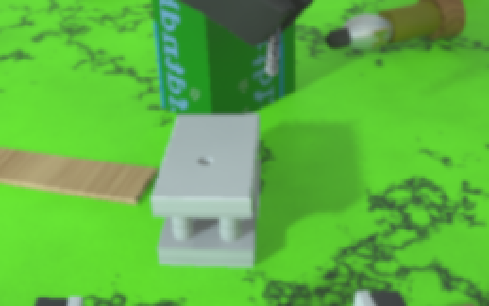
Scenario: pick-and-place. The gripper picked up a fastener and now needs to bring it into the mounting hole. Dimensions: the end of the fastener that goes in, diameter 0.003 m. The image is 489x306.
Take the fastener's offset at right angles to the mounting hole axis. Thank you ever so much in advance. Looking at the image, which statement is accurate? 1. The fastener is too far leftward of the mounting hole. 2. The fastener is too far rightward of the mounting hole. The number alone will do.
2

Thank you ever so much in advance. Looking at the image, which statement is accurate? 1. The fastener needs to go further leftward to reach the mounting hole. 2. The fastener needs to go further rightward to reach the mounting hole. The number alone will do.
1

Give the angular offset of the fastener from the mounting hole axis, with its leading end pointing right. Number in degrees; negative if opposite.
-3.8

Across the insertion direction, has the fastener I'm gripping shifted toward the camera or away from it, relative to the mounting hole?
It has shifted away from the camera.

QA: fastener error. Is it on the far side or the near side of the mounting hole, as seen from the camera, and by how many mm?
Far side, 18 mm

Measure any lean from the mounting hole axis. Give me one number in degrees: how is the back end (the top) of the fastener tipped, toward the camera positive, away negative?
+13.6°

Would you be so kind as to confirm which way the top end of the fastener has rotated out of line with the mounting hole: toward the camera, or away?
Toward
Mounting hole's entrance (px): [205, 160]
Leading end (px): [272, 71]
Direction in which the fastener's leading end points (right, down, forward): [0.04, 0.77, 0.63]
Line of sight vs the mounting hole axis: 57.9 degrees
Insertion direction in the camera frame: [0.09, 0.90, 0.43]
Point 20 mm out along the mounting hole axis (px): [200, 86]
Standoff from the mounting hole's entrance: 15 mm
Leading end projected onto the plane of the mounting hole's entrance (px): [273, 121]
